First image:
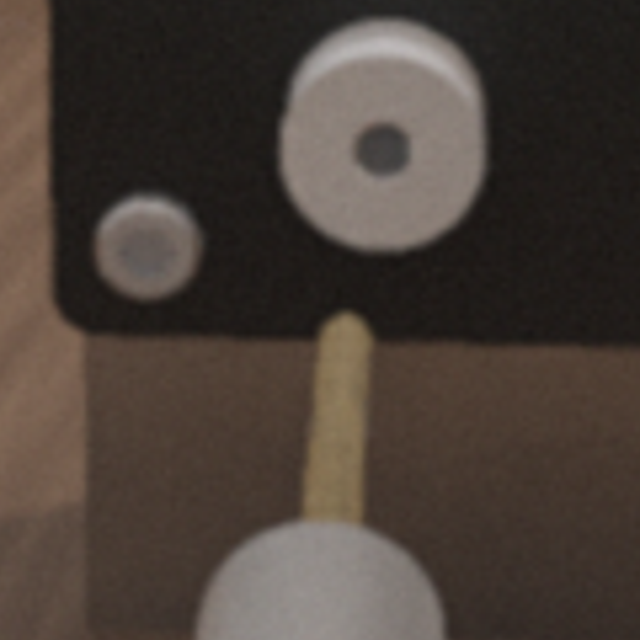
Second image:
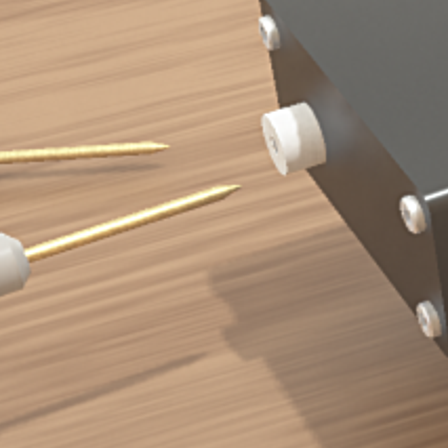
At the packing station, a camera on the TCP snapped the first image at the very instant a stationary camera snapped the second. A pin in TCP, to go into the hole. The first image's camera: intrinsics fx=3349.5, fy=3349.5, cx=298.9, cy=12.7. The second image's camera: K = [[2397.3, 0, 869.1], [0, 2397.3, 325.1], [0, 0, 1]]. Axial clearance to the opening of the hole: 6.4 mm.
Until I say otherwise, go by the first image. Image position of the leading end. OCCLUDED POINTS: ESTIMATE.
(347, 316)
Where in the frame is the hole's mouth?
(382, 152)
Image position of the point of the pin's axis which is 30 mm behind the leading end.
(328, 550)
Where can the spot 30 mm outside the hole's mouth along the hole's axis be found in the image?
(362, 346)
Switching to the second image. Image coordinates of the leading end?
(241, 185)
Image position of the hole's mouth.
(274, 145)
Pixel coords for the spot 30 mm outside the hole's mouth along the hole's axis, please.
(96, 201)
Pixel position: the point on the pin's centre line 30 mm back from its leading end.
(64, 244)
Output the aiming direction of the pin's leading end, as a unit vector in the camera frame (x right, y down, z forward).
[0.84, -0.34, 0.42]
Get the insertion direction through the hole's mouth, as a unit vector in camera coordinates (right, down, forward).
[0.85, -0.33, 0.41]
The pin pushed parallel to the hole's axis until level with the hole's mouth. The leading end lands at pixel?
(277, 174)
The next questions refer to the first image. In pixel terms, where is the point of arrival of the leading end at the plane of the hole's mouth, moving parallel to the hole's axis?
(352, 277)
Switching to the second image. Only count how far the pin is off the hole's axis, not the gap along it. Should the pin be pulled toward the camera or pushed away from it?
pulled
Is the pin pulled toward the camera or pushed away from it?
pushed
